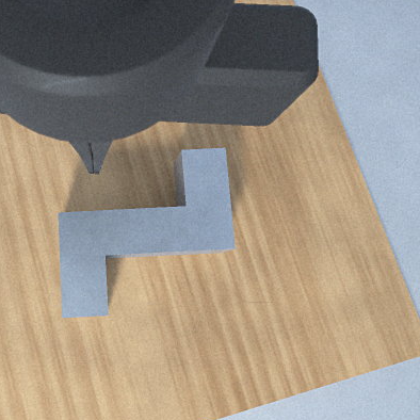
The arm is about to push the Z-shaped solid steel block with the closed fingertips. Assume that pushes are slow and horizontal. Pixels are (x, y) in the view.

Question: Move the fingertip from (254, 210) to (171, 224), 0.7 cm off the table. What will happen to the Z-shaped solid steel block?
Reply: It slides along with almost no turn.

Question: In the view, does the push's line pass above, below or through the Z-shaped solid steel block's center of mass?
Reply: Through it

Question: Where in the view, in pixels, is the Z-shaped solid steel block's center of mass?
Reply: (143, 233)
